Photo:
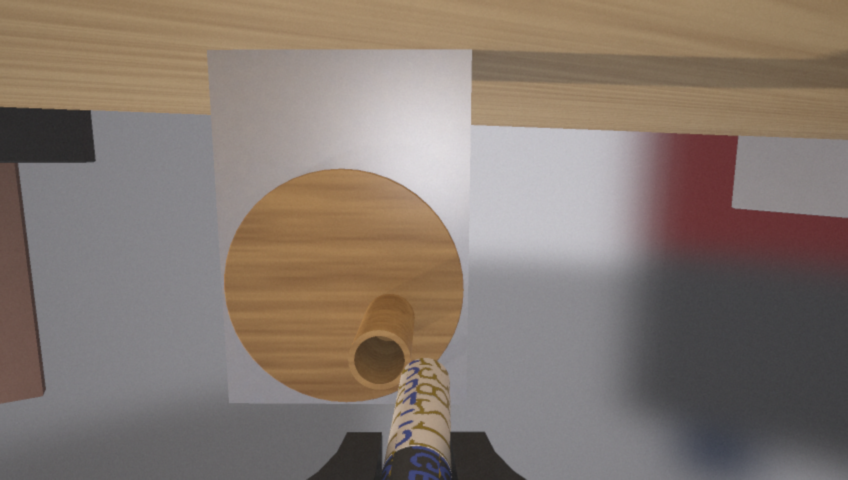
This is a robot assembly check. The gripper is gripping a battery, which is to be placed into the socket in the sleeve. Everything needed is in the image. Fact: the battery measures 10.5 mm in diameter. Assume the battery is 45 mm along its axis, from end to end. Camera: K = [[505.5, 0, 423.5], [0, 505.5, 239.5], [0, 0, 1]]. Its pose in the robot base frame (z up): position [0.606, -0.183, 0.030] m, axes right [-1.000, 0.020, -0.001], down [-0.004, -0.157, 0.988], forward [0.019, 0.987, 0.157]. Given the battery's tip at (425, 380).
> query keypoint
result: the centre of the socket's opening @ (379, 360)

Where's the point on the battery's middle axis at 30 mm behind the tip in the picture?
(417, 467)

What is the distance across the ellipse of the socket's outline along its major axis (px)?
51 px

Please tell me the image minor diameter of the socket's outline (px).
48 px

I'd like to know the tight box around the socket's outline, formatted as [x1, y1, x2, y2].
[354, 336, 404, 383]

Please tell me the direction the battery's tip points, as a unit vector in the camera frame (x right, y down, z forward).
[0.04, -0.18, 0.98]

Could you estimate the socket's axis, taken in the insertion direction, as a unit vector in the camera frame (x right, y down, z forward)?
[0.01, -0.16, 0.99]

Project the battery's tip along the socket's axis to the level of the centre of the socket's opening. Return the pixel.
(425, 362)

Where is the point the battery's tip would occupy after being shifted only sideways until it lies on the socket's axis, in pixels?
(375, 377)

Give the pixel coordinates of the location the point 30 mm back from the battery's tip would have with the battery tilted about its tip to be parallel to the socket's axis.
(423, 464)

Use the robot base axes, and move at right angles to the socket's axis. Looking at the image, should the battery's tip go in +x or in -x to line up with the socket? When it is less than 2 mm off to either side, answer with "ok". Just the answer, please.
+x

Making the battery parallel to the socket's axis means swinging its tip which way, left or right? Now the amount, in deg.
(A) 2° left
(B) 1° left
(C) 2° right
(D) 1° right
A

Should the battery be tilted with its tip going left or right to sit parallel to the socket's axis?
left

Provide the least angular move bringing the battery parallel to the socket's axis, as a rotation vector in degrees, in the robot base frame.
[1, 0, -2]

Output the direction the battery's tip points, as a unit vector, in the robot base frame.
[-0.02, 1.00, -0.02]

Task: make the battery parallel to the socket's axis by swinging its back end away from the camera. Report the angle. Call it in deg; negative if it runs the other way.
-1

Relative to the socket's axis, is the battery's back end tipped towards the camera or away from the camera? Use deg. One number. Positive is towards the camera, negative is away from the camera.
-1
